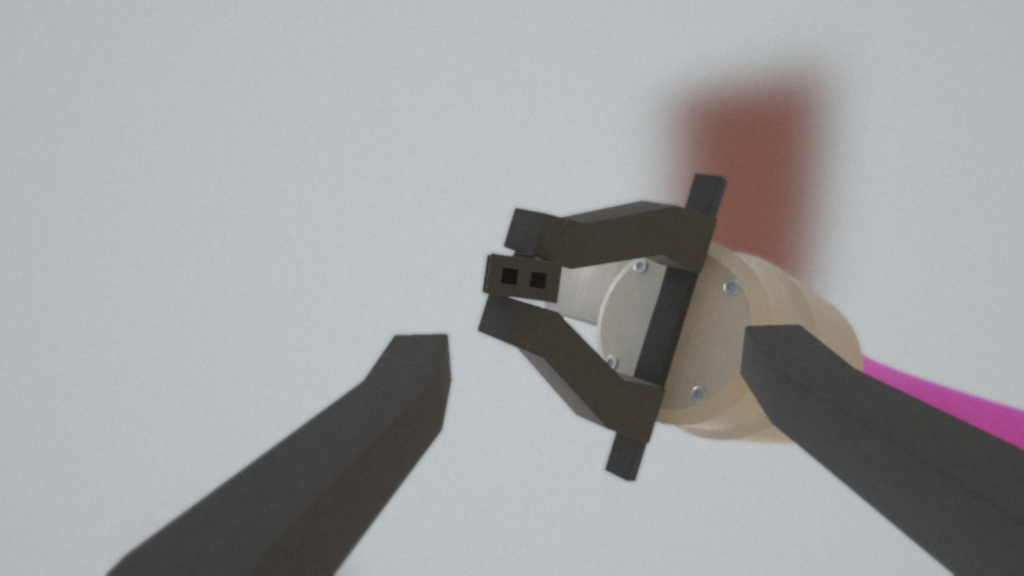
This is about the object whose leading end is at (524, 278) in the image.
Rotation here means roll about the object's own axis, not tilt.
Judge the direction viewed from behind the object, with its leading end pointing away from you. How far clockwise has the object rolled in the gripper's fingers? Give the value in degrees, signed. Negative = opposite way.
9.3
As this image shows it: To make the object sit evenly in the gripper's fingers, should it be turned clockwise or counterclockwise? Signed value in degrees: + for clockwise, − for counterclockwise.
9.3
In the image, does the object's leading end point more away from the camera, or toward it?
toward
